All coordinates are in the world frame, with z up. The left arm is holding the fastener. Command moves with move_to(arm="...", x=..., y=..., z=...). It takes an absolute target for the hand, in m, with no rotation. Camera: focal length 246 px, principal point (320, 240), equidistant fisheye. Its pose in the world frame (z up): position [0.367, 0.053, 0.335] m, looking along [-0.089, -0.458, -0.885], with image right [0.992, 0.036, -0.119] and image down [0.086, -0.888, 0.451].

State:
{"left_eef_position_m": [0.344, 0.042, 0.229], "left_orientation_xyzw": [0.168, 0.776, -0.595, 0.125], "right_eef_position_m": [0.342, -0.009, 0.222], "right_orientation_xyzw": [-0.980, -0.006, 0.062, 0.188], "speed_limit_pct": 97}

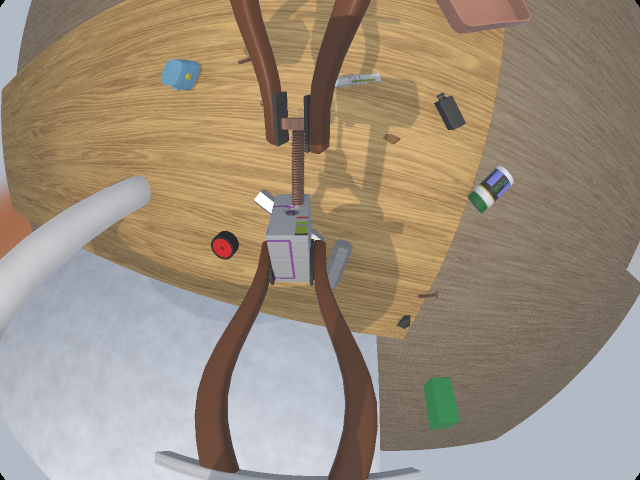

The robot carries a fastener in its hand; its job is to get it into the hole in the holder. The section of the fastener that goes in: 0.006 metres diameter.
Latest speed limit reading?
97%
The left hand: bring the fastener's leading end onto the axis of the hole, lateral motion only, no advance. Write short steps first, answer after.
Now at [0.344, 0.042, 0.229]
Move by [-0.002, -0.001, 0.004]
x: 0.344 - 0.002 = 0.342
y: 0.042 - 0.001 = 0.041
z: 0.229 + 0.004 = 0.233
So: move_to(arm="left", x=0.342, y=0.041, z=0.233)
